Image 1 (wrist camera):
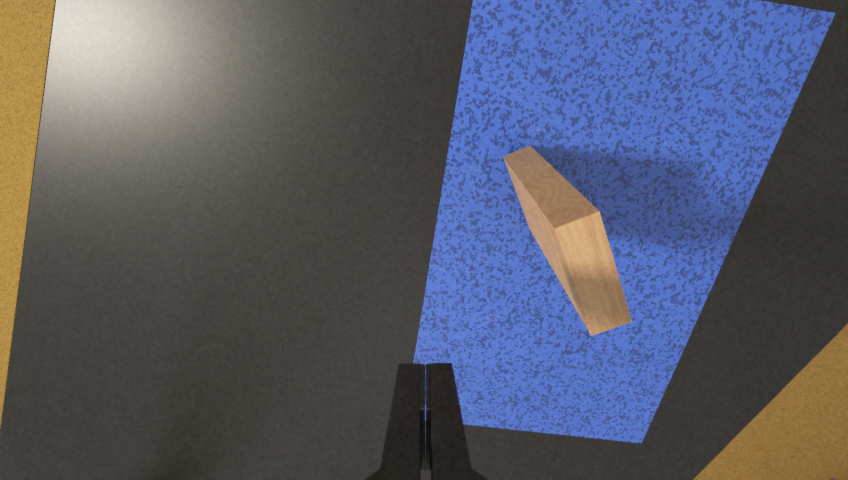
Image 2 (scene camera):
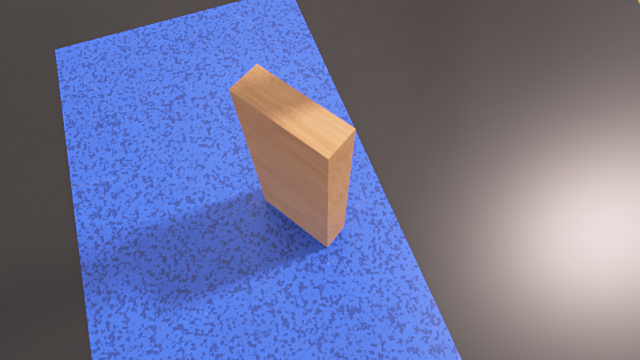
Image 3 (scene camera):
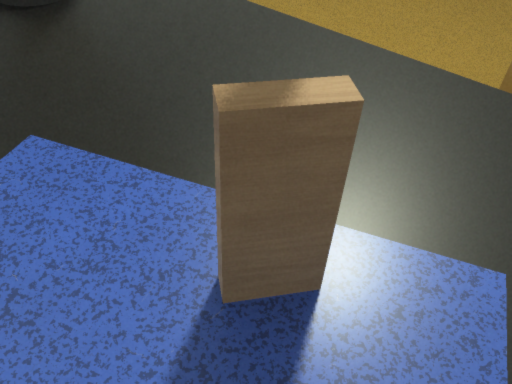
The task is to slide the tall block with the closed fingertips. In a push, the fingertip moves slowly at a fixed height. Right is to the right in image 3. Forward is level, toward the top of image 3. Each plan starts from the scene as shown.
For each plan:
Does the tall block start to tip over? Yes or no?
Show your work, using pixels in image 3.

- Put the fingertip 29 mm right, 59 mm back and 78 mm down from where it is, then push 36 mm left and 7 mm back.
Center of mass: (276, 206)
Path: (390, 111) to (304, 118)
The push is 109 mm up, and the edge of the base is 27 mm past the center of mass.
Tipping takes table friction over about 0.2, and most tables have more.
Answer: Yes

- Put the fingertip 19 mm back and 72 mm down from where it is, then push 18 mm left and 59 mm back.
Center of mass: (276, 206)
Path: (313, 46) to (279, 122)
The push is 116 mm up, and the edge of the base is 10 mm past the center of mass.
Tipping takes table friction over about 0.1, and most tables have more.
Answer: Yes
